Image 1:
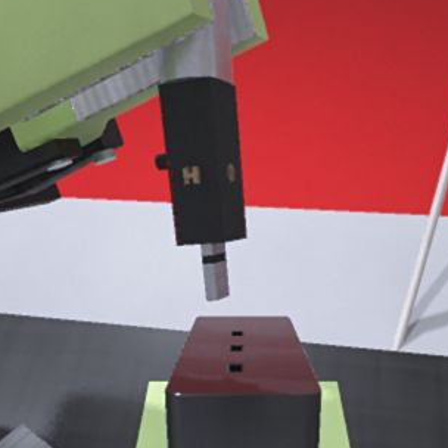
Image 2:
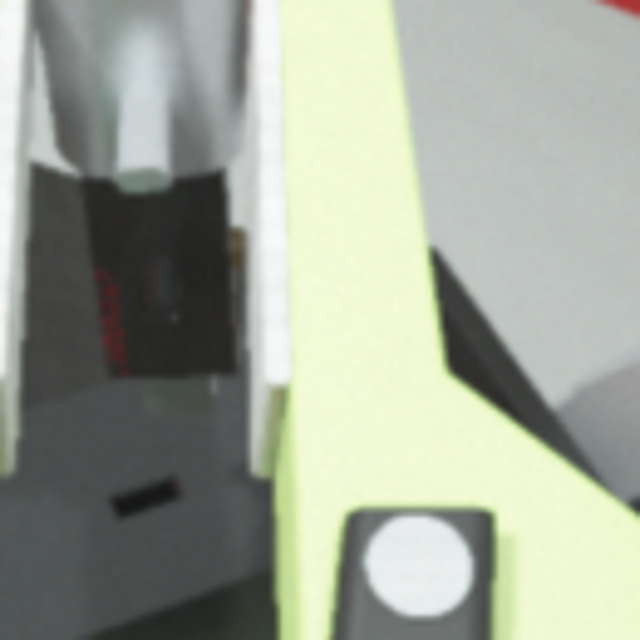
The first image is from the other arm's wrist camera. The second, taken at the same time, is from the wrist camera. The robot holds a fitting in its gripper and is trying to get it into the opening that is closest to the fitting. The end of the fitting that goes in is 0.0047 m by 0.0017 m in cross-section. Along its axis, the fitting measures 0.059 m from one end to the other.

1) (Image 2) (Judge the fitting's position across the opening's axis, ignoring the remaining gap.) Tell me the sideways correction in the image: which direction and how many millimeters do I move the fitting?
Left, 3.4 mm

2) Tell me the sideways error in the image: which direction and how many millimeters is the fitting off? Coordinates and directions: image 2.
Right, 3.4 mm

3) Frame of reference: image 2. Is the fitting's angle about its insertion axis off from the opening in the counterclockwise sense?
No.

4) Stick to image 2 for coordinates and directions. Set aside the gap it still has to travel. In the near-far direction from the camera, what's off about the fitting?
It's too near the camera.

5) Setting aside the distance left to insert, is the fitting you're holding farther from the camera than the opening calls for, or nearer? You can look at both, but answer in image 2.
Nearer

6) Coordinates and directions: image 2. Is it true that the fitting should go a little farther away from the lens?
Yes

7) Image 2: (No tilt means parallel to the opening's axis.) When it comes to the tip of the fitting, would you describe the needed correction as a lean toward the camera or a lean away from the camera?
Toward

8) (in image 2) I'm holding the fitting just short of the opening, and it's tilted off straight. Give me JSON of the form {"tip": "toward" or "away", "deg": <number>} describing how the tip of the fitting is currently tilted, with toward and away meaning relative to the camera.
{"tip": "away", "deg": 5}

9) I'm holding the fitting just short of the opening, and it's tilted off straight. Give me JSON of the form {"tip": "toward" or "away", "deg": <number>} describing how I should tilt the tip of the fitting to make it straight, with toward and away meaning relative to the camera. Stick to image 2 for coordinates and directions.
{"tip": "toward", "deg": 5}
